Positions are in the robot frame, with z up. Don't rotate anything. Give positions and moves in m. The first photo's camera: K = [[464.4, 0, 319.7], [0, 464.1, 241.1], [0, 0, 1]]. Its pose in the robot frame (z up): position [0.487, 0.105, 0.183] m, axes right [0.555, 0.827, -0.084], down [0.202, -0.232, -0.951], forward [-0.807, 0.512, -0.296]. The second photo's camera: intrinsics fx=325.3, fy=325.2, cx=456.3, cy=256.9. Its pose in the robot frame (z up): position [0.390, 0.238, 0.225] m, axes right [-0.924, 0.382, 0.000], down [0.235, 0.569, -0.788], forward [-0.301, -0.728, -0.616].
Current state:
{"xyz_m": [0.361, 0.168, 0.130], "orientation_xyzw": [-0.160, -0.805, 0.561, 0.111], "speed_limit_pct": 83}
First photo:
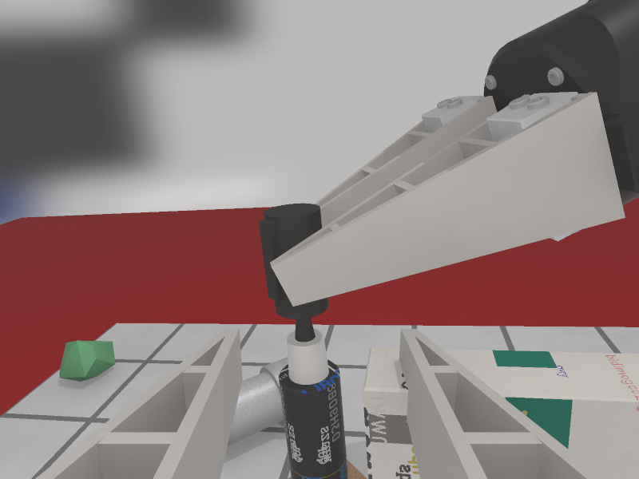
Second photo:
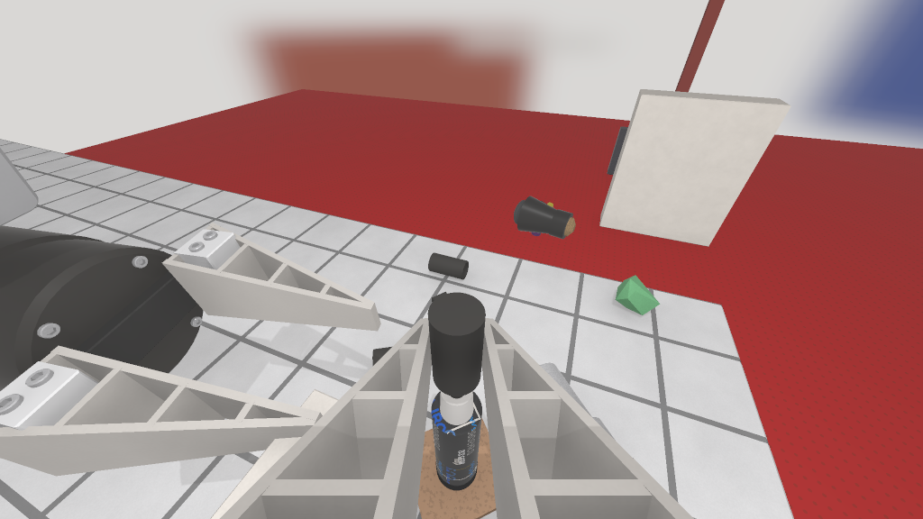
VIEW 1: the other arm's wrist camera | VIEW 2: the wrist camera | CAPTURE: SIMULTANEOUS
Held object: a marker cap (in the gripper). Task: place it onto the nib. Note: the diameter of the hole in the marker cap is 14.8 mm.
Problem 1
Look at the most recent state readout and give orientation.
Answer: [-0.160, -0.805, 0.561, 0.111]
